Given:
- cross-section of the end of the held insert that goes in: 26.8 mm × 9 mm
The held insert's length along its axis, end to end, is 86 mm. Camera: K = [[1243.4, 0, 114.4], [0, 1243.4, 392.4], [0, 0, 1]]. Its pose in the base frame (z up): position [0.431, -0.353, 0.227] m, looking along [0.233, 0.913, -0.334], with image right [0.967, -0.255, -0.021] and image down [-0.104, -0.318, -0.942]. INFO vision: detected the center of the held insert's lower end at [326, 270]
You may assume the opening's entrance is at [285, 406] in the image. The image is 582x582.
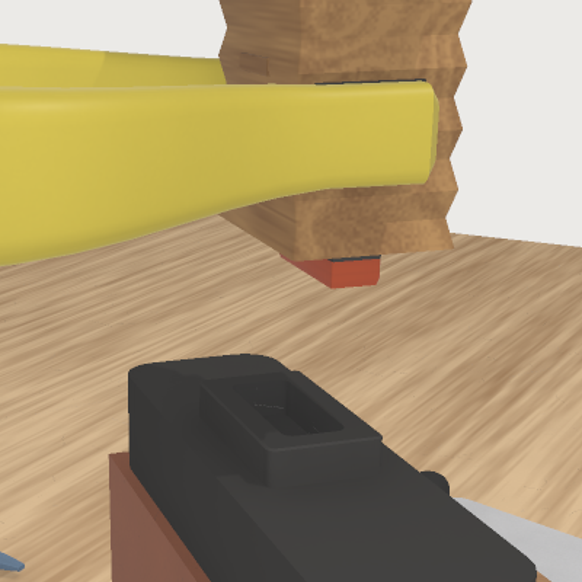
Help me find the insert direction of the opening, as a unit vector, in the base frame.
[0.00, 0.00, -1.00]
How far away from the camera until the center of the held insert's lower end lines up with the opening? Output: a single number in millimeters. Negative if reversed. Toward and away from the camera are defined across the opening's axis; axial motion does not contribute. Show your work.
Lower end at [326, 270], opening at [285, 406]
Gap along the axis ≈ 27.8 mm
Pushed straight in, it lands at [320, 412]
Its miss has a component of 4.5 px toward the camera
Scale that way ≈ 1.8 px/mm
Offset = 4.5 / 1.8 = 2.5 mm
So: 2.5
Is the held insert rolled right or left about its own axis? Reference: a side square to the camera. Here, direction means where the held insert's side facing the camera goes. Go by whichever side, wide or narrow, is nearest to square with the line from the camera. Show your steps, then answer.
Across its lower end, its midline runs from [304, 271] to [347, 268]
Square to the camera, that would run from [302, 269] to [349, 270]
So it's rolled about 23° right
So: Right
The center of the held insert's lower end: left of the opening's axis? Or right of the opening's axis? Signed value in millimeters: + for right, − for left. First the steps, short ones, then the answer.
Lower end at [326, 270], opening at [285, 406]
Gap along the axis ≈ 27.8 mm
Pushed straight in, it lands at [320, 412]
Its miss has a component of 35.4 px right
Scale that way ≈ 5.26 px/mm
Offset = 35.4 / 5.26 = 6.7 mm
So: 6.7
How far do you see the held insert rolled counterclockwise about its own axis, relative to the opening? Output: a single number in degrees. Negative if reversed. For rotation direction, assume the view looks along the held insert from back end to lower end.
-2
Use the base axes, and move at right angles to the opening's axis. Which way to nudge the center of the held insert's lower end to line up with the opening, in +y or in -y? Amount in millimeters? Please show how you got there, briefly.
Move right ≈ -6.7 mm, along [0.92, -0.40, 0.00]
Move away from the camera ≈ 2.5 mm, along [0.40, 0.92, 0.00]
y: -6.7 × -0.4 + 2.5 × 0.92 = 5.0 mm
So: +y, 5.0 mm
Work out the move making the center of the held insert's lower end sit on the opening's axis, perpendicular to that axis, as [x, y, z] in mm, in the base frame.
[-5.2, 5.0, 0.0]
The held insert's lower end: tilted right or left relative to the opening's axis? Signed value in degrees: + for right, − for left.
0
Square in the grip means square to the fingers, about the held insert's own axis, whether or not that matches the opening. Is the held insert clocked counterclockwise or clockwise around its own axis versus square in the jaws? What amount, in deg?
Counterclockwise, 3°
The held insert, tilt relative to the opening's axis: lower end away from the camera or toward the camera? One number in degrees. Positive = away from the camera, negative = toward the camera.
0
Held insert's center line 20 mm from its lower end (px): [330, 160]
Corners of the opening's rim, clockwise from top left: [229, 385], [285, 379], [348, 429], [285, 437]
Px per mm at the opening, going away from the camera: 1.8
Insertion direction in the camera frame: [0.02, 0.94, 0.33]
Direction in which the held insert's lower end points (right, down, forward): [0.02, 0.94, 0.33]
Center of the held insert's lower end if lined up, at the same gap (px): [289, 266]
